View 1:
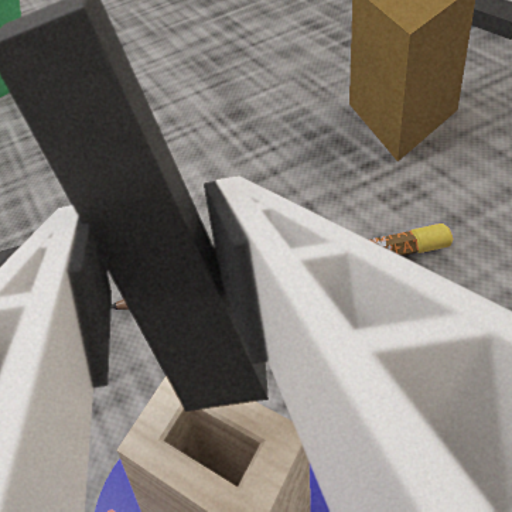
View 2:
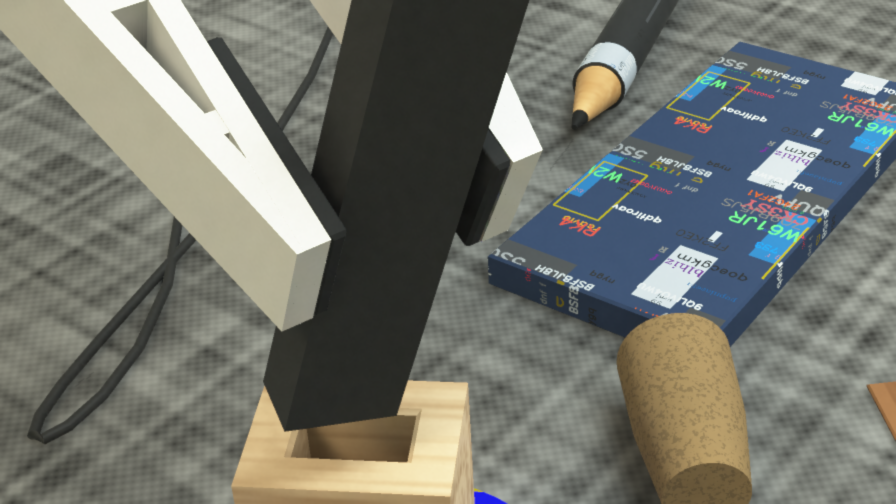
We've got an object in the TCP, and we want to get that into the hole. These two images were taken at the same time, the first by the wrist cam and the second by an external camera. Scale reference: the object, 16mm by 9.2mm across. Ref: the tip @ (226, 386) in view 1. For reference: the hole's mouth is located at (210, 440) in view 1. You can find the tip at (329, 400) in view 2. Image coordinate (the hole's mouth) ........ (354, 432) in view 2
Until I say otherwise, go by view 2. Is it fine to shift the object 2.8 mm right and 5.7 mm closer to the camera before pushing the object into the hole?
Not yet. That move goes the wrong way. Tilt the object's top 16° left and 6° farther from the camera, pivoting on its tip. Turn it 30° clockwise, as seen from its top. Shift the object 2.8 mm right and 5.7 mm farther from the camera. Then slide it straight in.

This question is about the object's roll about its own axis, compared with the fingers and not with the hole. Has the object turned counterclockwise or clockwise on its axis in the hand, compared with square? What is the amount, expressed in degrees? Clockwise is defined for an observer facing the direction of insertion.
11° clockwise

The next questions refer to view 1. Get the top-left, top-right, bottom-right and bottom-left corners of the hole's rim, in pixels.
(187, 399), (260, 441), (237, 485), (162, 439)

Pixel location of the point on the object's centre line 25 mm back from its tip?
(178, 291)

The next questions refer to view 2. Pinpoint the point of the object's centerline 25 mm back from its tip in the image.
(368, 259)

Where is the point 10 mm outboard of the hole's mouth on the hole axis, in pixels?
(347, 378)

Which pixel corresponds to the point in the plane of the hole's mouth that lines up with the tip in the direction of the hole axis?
(337, 462)

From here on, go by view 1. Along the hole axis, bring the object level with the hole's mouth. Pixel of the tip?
(231, 417)
